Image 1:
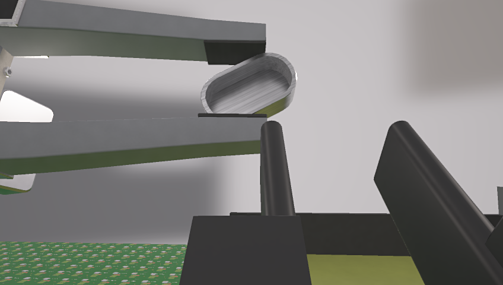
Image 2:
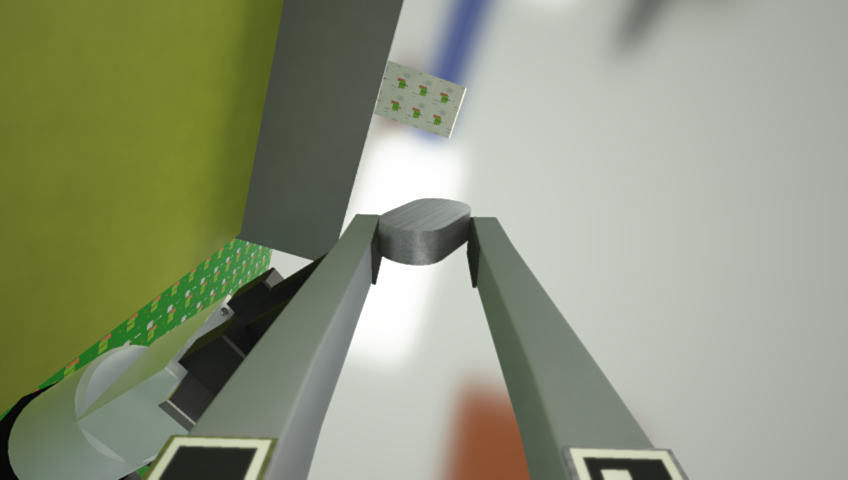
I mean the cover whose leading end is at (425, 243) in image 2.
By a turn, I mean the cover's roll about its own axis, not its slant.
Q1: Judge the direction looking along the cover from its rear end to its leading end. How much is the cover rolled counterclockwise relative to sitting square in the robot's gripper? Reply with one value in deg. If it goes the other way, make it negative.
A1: -28

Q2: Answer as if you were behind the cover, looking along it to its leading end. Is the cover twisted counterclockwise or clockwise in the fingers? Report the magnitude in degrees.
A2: clockwise, 28°

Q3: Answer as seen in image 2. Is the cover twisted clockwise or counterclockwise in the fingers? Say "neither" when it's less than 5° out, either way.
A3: clockwise

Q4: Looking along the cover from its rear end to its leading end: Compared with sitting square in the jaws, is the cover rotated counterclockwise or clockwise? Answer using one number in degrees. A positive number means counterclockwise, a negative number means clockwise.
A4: -28
